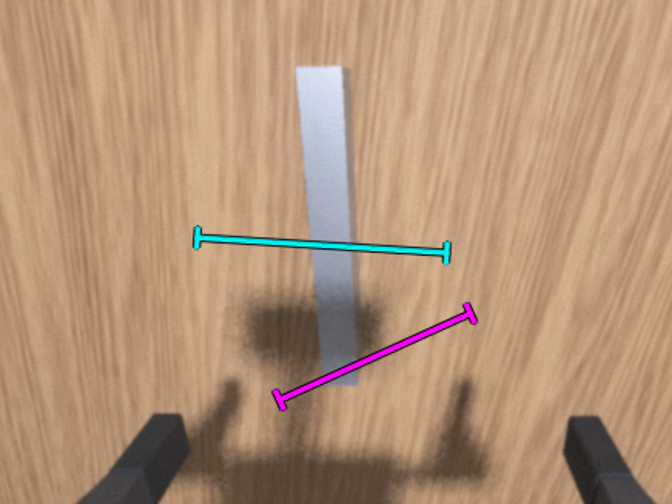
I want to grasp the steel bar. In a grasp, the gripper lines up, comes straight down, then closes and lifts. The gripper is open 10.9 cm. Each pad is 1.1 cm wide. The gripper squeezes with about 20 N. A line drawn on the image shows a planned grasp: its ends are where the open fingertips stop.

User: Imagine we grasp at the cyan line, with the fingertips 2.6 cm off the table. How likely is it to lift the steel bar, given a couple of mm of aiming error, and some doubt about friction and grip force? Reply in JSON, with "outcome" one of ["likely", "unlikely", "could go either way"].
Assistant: {"outcome": "likely"}
